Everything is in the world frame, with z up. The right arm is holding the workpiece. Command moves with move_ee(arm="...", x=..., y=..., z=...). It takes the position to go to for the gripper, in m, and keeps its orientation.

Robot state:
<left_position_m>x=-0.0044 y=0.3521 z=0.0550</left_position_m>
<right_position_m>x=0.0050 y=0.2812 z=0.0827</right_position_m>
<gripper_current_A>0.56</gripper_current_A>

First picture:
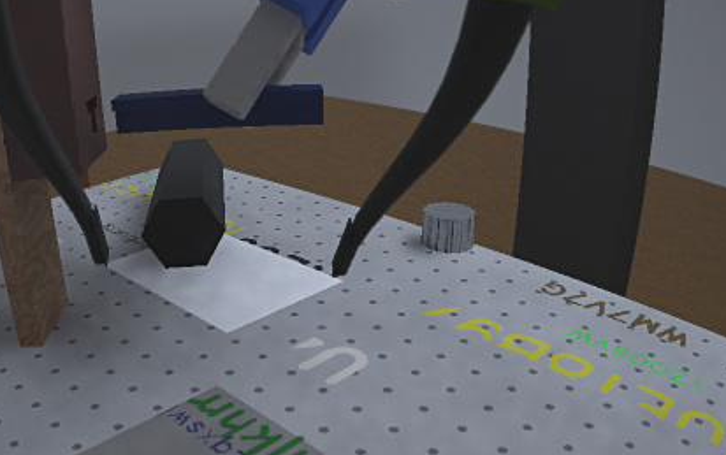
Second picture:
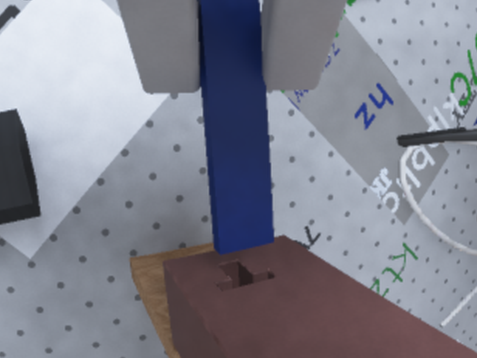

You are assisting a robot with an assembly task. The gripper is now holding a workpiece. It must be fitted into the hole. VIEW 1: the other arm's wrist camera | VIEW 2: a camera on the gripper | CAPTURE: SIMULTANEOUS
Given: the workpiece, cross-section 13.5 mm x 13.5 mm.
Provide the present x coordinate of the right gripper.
0.0050 m
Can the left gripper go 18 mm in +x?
move_ee(arm="left", x=0.0136, y=0.3521, z=0.0550)
